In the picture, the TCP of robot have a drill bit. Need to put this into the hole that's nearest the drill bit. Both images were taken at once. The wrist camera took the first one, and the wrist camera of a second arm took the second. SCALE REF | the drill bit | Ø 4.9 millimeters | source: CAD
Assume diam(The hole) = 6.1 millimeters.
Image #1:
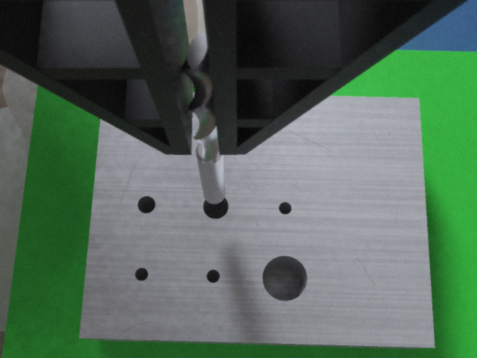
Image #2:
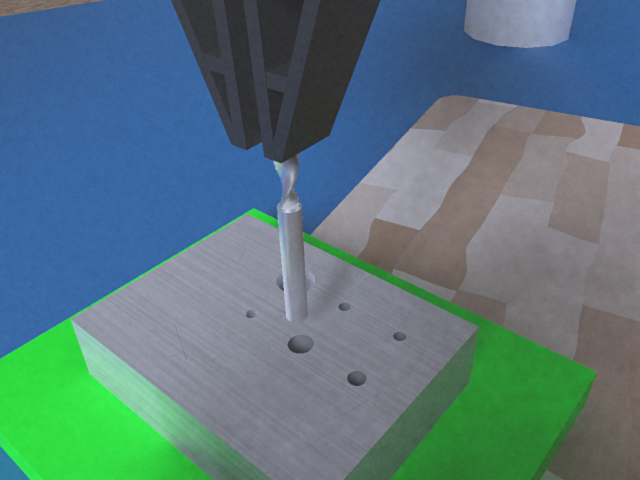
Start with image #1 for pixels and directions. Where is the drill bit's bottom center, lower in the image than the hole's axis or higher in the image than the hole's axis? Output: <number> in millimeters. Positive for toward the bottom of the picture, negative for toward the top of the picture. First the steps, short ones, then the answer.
Bottom at [214, 194], hole at [215, 206]
Gap along the axis ≈ 9.2 mm
Pushed straight in, it lands at [215, 203]
Its miss has a component of 2.5 px toward the top of the picture
Scale that way ≈ 4.07 px/mm
Offset = 2.5 / 4.07 = 0.6 mm
Answer: -0.6
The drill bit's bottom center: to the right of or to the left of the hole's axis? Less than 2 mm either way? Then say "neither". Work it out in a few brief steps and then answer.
Bottom at [214, 194], hole at [215, 206]
Gap along the axis ≈ 9.2 mm
Pushed straight in, it lands at [215, 203]
Its miss has a component of 0.1 px to the left
Scale that way ≈ 4.18 px/mm
Offset = 0.1 / 4.18 = 0.0 mm
Answer: neither
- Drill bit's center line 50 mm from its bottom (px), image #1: [203, 104]
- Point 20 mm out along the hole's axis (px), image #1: [212, 183]
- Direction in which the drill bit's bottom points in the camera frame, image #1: [-0.01, 0.29, 0.96]
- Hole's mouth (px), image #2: [300, 344]
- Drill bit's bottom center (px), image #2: [297, 316]
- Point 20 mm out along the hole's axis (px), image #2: [296, 277]
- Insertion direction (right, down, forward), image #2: [0.02, 0.82, 0.57]
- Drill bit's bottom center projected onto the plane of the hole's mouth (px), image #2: [298, 345]
